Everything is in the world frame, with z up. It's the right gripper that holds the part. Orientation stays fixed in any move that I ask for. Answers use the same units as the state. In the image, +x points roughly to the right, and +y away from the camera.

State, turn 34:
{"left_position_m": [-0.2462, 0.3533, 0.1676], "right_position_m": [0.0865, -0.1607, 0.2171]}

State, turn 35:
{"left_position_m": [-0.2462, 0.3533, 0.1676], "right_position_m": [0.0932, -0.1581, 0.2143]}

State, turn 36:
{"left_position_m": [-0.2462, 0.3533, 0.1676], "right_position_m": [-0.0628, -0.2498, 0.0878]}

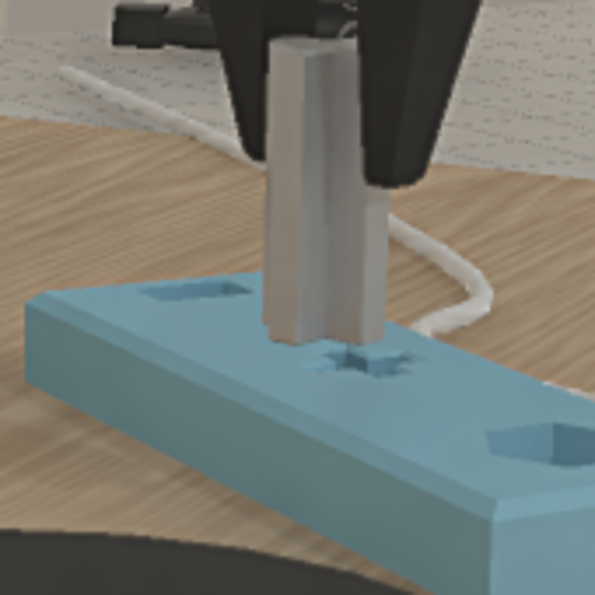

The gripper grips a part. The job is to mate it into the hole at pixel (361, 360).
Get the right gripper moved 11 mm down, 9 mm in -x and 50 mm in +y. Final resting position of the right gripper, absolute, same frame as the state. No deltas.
[-0.0718, -0.1998, 0.0768]

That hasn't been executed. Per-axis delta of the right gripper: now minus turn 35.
[-0.1560, -0.0917, -0.1265]
